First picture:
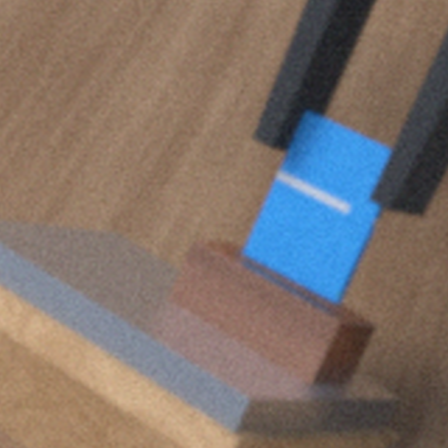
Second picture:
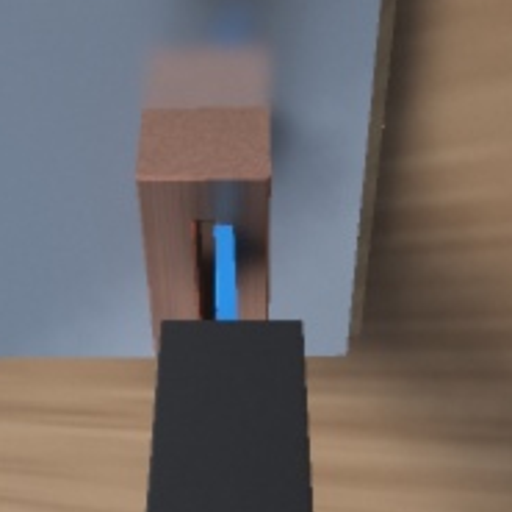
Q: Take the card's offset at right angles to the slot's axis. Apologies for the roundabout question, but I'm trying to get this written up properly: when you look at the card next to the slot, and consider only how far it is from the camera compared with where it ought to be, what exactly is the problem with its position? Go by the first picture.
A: It's too far from the camera

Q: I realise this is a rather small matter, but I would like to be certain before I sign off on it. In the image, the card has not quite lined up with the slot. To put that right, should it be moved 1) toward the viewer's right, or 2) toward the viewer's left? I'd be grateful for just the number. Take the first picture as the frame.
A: 2

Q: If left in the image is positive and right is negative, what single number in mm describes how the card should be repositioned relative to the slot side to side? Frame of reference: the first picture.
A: +1 mm

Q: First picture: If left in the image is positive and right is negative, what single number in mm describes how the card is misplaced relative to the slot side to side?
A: -1 mm

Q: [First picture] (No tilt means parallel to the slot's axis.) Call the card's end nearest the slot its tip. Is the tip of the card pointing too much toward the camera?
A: Yes
